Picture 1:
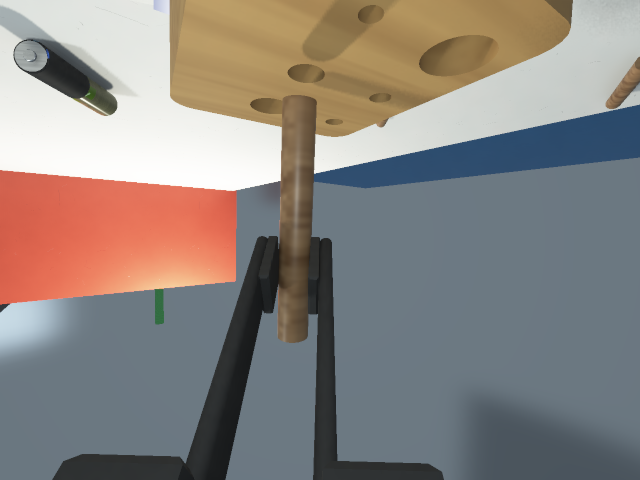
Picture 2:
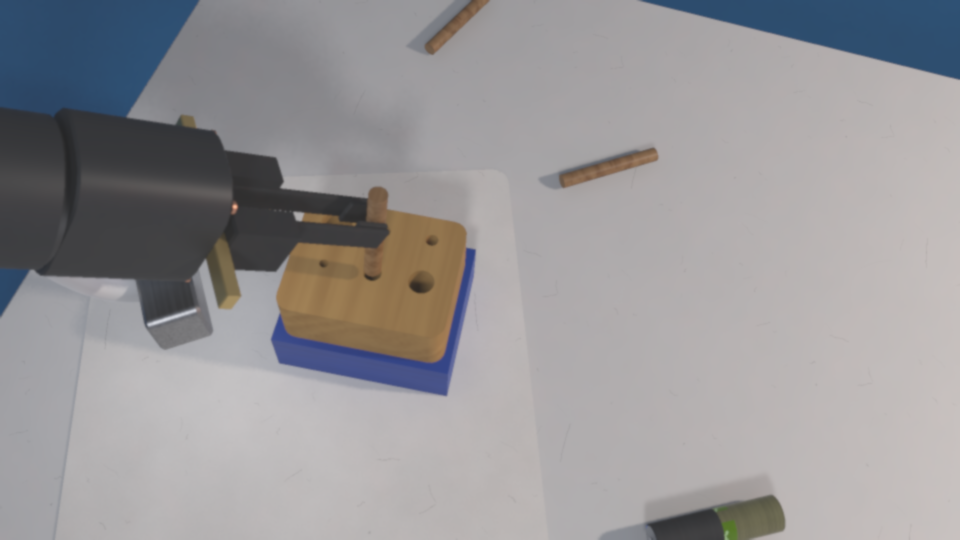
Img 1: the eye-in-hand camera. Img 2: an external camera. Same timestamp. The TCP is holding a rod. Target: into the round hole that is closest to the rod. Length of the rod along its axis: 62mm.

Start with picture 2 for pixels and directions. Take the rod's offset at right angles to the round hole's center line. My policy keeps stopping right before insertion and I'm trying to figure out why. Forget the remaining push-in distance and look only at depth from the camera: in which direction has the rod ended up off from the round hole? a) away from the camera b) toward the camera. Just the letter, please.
b
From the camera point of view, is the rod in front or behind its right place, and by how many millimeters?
In front, 1 mm
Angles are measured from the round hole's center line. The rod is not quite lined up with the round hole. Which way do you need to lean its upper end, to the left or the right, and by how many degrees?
To the left, 5°
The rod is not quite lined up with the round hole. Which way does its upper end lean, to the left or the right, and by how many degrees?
To the right, 5°
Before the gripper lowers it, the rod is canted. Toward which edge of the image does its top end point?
Right
